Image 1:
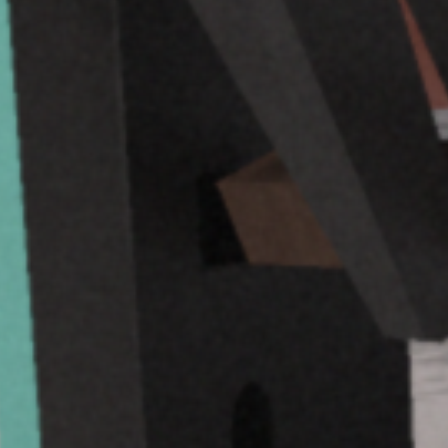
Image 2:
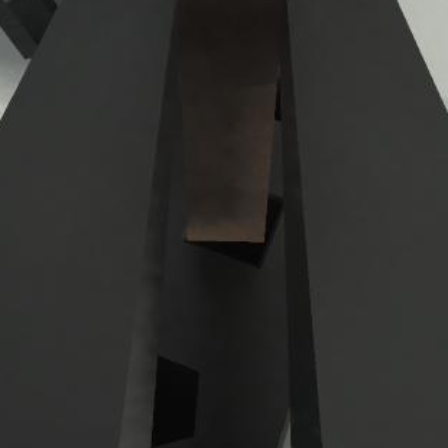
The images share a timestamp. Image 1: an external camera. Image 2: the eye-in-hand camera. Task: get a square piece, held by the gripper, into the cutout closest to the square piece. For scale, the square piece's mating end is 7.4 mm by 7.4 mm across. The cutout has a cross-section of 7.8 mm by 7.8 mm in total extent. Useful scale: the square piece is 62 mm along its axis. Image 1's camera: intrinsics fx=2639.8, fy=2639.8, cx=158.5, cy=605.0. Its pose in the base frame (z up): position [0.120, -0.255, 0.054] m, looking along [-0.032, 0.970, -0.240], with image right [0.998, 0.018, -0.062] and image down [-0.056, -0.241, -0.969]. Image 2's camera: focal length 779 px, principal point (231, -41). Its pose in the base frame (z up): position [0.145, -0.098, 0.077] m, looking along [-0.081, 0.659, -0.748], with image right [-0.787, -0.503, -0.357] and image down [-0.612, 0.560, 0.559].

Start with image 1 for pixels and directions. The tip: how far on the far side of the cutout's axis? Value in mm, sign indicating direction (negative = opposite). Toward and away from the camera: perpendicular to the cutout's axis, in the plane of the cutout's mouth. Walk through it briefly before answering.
Image 1: tip at (266, 203), cutout at (242, 216)
Image 2: tip at (226, 208), cutout at (234, 219)
Let g be the gap along the axis, d the offset away from image 1's camera, and s the offset downward in image 1
s ≈ -1.2 mm
In image 1 it looks 1.9 mm out along the axis: 0.53 g + 0.85 d = 1.9
In image 2 it looks -0.9 mm across the axis (right is positive): -0.87 d + 0.49 s = -0.9
Solving: g = 3.0 mm, d = 0.4 mm
So: 0.4
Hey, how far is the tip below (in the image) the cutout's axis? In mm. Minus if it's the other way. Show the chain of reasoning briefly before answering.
Tip at (266, 203), cutout at (242, 216)
Gap along the axis ≈ 3.1 mm
Pushed straight in, it lands at (246, 201)
Its miss has a component of 14.9 px up in the image
Scale that way ≈ 12.0 px/mm
Offset = 14.9 / 12.0 = 1.2 mm
So: -1.2
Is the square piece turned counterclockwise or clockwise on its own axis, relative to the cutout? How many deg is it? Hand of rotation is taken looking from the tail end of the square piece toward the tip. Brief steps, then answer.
Across its tip, its midline runs from (250, 163) to (282, 243)
Matched to the cutout, that would run from (262, 159) to (269, 247)
So it's rolled about 20° counterclockwise
So: Counterclockwise, 20 degrees
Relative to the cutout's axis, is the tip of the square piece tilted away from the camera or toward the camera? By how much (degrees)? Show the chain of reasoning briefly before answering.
Tip at (266, 203)
10 mm back along its center line: (331, 203)
If it were straight, that would be at (333, 209)
The difference has a component of 2.6 px toward the camera
At about 10.34 px/mm, that's 2.6 / 10.34 = 0.3 mm
Its tail end leans asin(0.3 / 10) = 2° that way, so its tip points away from the camera
So: Away, 2 degrees
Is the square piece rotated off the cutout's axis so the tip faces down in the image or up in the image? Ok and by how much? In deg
Down, 3 degrees
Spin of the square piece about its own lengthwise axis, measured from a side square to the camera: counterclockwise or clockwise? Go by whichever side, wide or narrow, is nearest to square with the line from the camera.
Counterclockwise
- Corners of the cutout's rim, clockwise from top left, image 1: (199, 174), (278, 165), (283, 257), (205, 268)
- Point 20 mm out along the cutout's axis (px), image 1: (378, 229)
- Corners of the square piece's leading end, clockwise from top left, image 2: (191, 175), (262, 177), (263, 243), (187, 241)
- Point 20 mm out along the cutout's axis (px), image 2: (239, 82)
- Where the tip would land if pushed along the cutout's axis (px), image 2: (225, 226)
